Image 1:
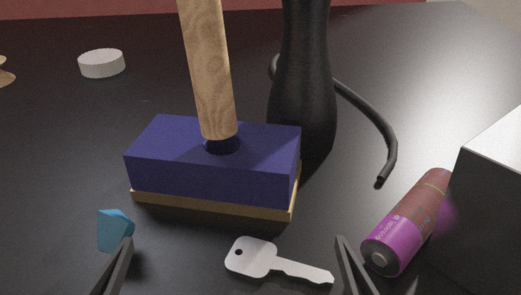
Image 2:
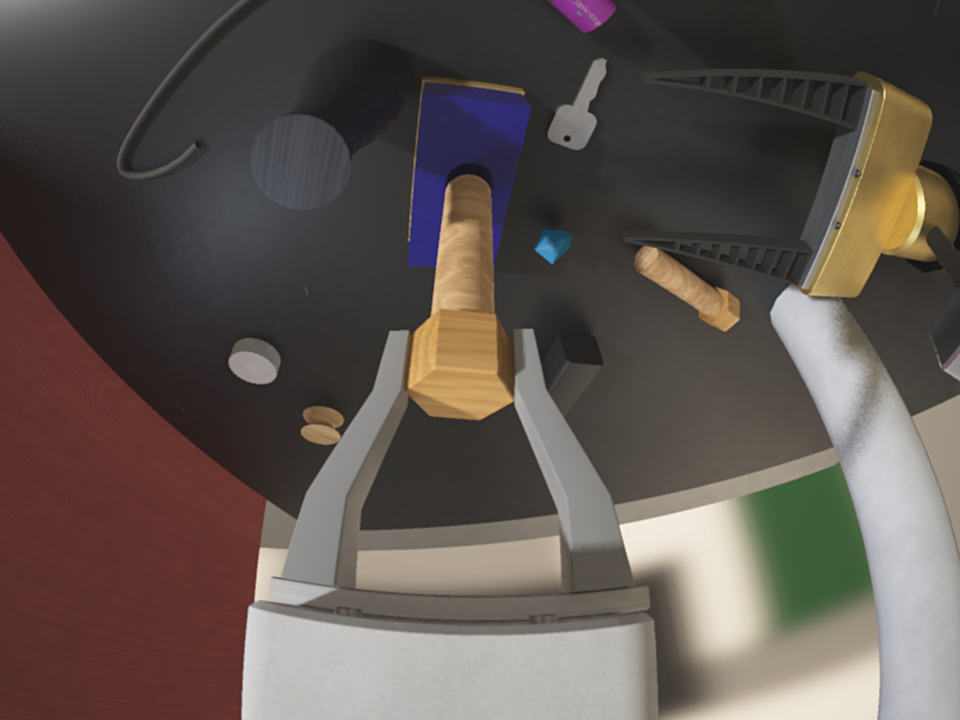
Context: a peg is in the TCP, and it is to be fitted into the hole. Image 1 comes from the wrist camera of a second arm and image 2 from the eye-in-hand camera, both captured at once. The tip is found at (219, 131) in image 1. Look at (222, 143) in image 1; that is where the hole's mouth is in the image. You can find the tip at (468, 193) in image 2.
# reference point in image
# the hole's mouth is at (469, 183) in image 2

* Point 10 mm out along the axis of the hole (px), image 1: (221, 128)
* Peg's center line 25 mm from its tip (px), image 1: (212, 88)
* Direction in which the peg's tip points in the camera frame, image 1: [0.09, 0.86, 0.51]
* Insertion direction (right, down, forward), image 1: [0.03, 0.82, 0.58]
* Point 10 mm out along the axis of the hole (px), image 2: (470, 193)
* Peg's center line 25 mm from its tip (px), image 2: (466, 226)
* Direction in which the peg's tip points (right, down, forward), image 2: [0.00, -0.82, 0.58]
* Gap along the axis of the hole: 7.9 mm
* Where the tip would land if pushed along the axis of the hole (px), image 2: (467, 186)
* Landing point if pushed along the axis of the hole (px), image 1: (220, 142)
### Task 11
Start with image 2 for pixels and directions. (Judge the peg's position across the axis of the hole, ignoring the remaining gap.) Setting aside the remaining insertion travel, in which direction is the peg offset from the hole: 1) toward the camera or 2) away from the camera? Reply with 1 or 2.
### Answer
2
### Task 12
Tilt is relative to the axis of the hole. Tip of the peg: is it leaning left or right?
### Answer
Right.
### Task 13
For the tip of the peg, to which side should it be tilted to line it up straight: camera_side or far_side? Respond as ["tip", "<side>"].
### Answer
["tip", "far_side"]
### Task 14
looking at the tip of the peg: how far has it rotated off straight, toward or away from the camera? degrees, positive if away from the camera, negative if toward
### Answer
-4°
